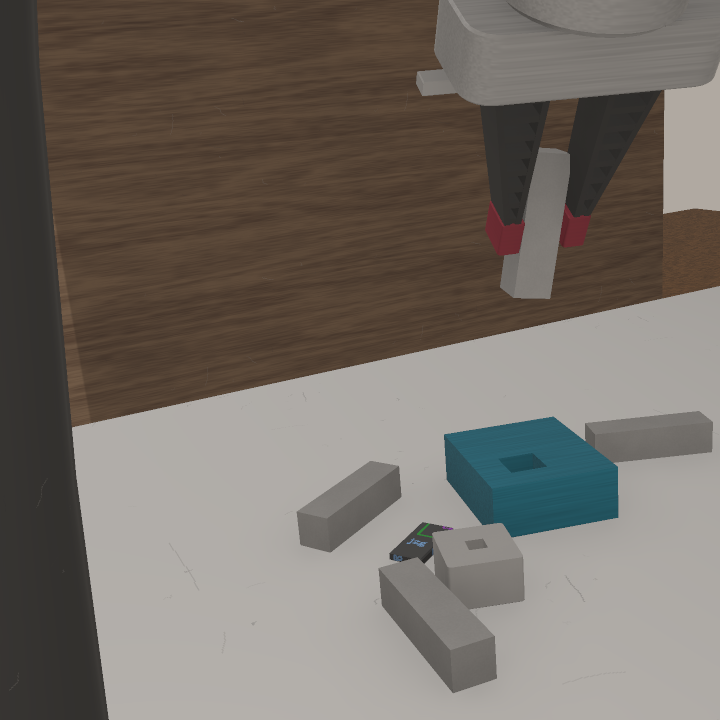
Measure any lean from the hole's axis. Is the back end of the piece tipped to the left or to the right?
right
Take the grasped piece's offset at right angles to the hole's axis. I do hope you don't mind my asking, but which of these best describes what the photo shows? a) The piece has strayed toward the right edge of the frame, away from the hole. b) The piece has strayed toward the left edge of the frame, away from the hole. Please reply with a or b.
a
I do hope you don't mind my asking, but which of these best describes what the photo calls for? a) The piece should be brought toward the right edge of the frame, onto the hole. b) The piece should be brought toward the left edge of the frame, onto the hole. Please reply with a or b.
b
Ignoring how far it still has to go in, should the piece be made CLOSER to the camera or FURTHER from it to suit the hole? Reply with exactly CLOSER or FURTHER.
CLOSER
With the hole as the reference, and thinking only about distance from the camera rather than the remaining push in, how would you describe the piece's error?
Further from the camera than the target
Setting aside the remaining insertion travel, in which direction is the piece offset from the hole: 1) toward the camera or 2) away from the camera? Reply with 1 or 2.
2
